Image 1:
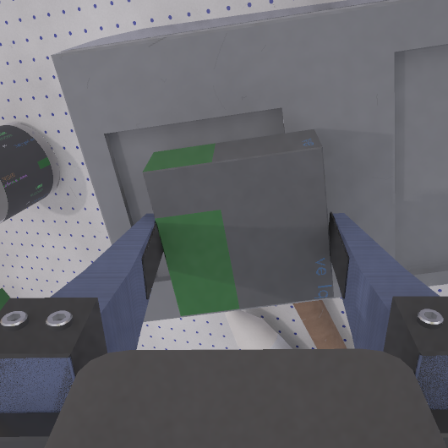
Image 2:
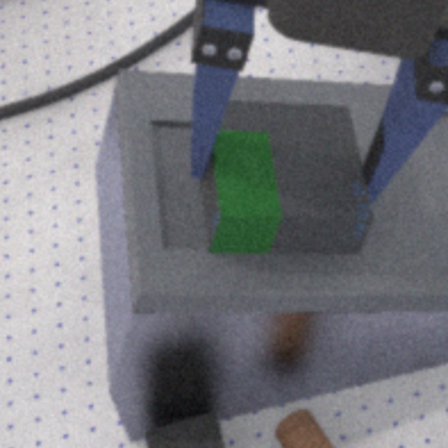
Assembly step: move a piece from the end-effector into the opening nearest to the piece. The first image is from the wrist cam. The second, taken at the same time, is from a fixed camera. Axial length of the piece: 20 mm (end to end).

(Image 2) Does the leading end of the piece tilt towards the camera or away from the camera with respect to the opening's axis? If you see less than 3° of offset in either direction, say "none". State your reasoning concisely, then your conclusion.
If it were straight, the piece would be seen about 43° from end-on
It's seen about 43° from end-on
Its back end leans 43 - 43 = 0°
Answer: none
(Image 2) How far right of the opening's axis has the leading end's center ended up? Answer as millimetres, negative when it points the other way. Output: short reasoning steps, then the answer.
Leading end at (275, 194), opening at (239, 184)
Gap along the axis ≈ 1.0 mm
Pushed straight in, it lands at (274, 196)
Its miss has a component of 37.4 px right
Scale that way ≈ 2.75 px/mm
Offset = 37.4 / 2.75 = 13.6 mm
Answer: 13.6
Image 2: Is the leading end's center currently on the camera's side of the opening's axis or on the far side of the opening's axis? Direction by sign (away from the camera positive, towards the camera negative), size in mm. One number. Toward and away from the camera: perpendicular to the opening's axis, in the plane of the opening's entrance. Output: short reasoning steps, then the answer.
Image 2: leading end at (275, 194), opening at (239, 184)
Image 1: leading end at (245, 213), opening at (208, 203)
Let g be the gap along the axis, d the offset away from image 2's camera, and s the offset to the right in image 2
s ≈ 13.6 mm
In image 2 it looks 0.2 mm out along the axis: 0.68 g + 0.73 d - 0.01 s = 0.2
In image 1 it looks 1.2 mm out along the axis: 0.4 g - 0.91 d + 0.03 s = 1.2
Solving: g = 1.0 mm, d = -0.4 mm
Answer: -0.4
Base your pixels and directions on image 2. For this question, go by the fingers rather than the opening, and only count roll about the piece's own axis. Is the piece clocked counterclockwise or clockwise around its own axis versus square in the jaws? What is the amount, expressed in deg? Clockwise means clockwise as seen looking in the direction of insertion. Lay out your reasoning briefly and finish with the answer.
Across its leading end, its midline runs from (201, 192) to (346, 196)
Square in the fingers, that would run from (200, 184) to (347, 204)
So it's rolled about 8° counterclockwise
Answer: counterclockwise, 8°
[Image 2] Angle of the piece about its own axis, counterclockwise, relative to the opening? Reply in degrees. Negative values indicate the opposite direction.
0
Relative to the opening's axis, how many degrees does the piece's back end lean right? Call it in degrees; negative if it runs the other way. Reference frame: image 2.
0
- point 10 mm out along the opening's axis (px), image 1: (206, 214)
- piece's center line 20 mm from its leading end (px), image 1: (245, 239)
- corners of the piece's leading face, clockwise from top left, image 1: (153, 151), (313, 128), (325, 267), (186, 284)
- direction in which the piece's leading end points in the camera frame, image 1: [-0.02, -0.46, 0.89]
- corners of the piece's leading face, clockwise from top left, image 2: (194, 136), (335, 141), (358, 255), (208, 253)
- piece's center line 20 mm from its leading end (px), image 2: (288, 158)
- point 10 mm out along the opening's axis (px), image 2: (245, 166)
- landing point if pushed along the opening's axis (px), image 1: (245, 212)
